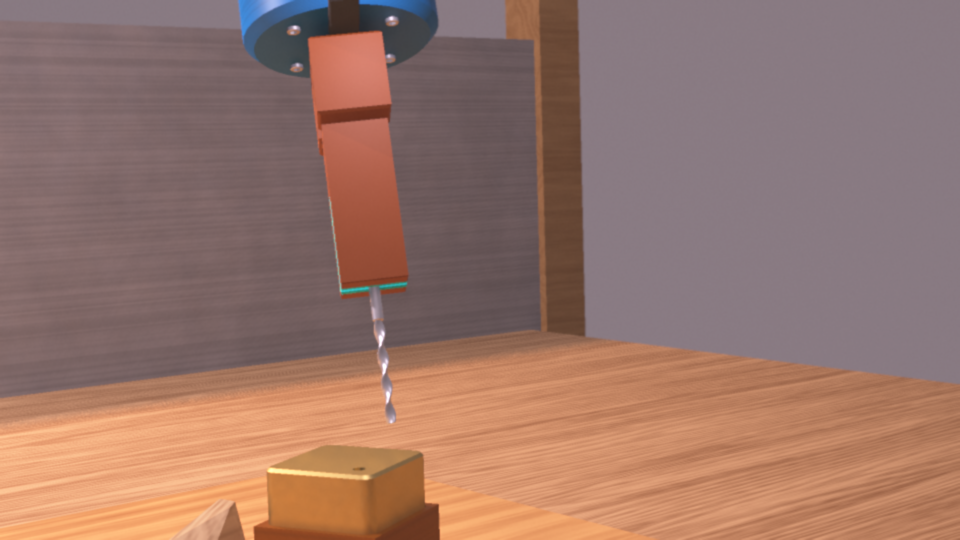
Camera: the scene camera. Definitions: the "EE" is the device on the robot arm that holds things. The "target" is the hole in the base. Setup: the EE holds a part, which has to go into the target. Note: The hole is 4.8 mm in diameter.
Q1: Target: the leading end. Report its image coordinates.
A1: (391, 423)
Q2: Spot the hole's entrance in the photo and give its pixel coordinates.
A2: (359, 469)
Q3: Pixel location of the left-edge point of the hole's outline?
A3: (352, 469)
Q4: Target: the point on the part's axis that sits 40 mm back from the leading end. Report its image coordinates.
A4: (377, 312)
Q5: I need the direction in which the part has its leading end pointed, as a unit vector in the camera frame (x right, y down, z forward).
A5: [0.14, 0.96, -0.24]
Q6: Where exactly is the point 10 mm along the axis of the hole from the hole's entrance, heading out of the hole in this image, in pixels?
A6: (358, 440)
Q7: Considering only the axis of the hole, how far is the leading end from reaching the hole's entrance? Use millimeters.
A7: 15.9 mm
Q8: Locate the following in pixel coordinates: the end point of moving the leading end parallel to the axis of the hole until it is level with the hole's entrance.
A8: (393, 468)
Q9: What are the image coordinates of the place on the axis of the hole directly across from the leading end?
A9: (357, 424)
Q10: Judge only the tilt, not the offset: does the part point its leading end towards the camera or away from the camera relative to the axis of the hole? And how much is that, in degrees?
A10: Towards, 19°
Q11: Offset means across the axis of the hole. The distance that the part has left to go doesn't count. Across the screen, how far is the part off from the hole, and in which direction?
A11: 11.6 mm to the right
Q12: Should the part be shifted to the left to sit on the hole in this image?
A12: Yes
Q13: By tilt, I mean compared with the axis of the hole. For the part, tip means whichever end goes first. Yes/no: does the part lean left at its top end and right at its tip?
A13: yes
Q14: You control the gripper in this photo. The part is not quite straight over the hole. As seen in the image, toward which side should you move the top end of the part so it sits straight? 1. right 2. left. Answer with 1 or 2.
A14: 1
